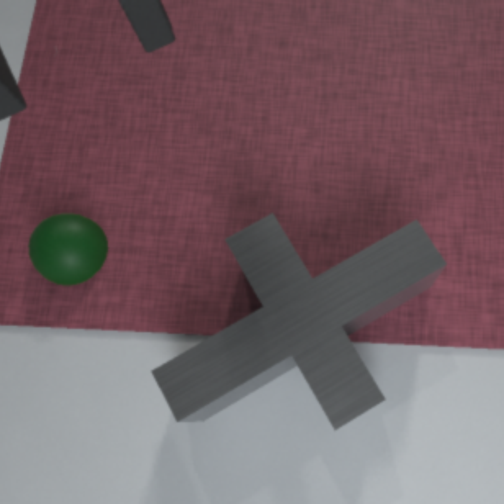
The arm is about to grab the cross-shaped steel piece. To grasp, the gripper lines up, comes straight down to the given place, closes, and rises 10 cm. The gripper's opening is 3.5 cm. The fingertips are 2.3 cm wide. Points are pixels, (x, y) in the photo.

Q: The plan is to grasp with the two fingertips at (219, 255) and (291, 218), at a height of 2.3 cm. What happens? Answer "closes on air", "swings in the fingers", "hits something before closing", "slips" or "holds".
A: swings in the fingers
